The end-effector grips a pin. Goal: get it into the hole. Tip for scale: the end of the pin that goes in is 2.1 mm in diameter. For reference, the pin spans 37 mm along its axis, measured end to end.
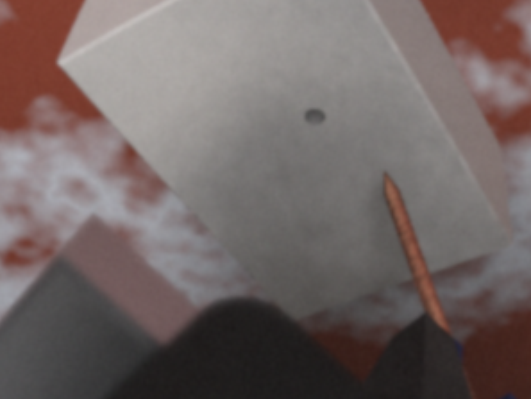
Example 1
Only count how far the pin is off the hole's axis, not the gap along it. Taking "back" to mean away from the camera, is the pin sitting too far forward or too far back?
too far back

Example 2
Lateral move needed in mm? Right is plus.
-9.3 mm

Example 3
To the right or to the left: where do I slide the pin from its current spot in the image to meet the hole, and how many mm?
To the left, 9.3 mm

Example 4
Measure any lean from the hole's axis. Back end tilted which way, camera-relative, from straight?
Away from the camera.

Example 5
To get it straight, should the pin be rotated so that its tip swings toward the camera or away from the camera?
Away from the camera

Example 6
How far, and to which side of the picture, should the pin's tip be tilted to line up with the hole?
17° to the right

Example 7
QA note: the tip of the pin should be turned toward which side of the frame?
Right
